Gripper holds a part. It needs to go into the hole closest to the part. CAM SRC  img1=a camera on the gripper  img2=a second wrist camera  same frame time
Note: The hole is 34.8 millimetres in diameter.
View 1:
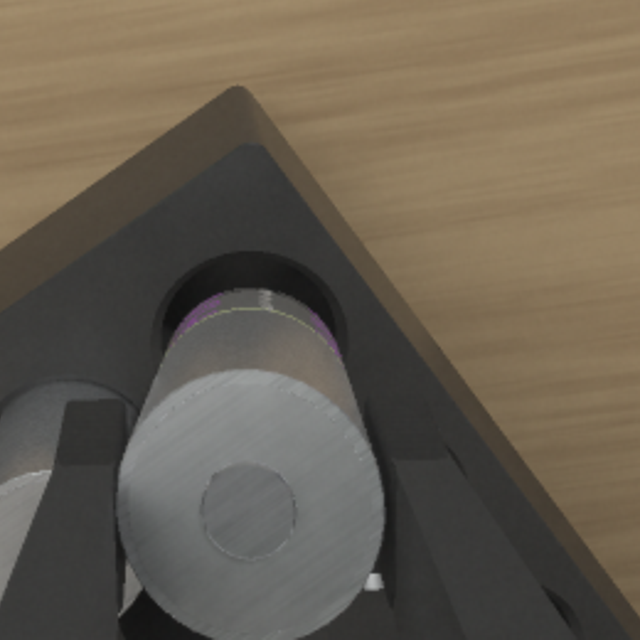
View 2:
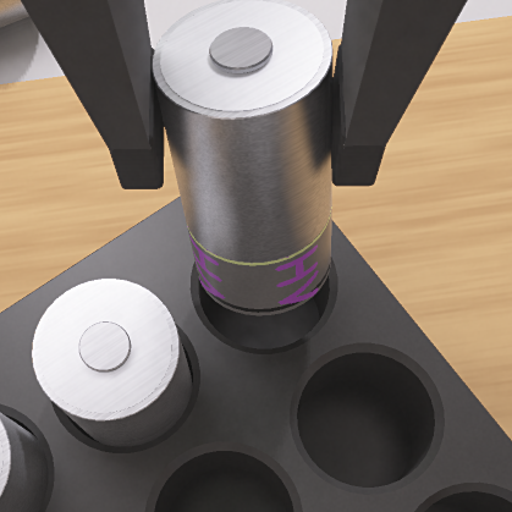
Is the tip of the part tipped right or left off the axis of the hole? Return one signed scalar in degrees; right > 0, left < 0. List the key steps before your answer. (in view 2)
Tip at (263, 260)
50 mm back along its center line: (246, 100)
If it were straight, that would be at (267, 157)
The difference has a component of 23.3 px left
At about 5.28 px/mm, that's 23.3 / 5.28 = 4.4 mm
Its back end leans asin(4.4 / 50) = 5° that way, so its tip points right
So: 5
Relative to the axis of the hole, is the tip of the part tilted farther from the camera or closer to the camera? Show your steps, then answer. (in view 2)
Tip at (263, 260)
50 mm back along its center line: (246, 100)
If it were straight, that would be at (267, 157)
The difference has a component of 61.2 px farther from the camera
At about 4.7 px/mm, that's 61.2 / 4.7 = 13.0 mm
Its back end leans asin(13.0 / 50) = 15° that way, so its tip points closer to the camera
So: closer
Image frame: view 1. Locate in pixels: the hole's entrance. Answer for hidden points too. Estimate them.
(249, 343)
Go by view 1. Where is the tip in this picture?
(253, 379)
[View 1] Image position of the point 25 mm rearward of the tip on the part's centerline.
(251, 419)
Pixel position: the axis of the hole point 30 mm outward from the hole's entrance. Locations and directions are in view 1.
(261, 430)
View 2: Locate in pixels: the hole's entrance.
(264, 283)
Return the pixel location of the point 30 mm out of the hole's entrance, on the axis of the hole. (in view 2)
(265, 235)
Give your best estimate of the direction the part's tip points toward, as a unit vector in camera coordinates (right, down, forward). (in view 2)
[0.09, 0.50, 0.86]
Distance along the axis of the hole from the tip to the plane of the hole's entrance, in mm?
14.2 mm
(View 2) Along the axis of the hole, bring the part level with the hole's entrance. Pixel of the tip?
(262, 281)
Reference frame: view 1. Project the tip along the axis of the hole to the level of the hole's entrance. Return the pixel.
(247, 341)
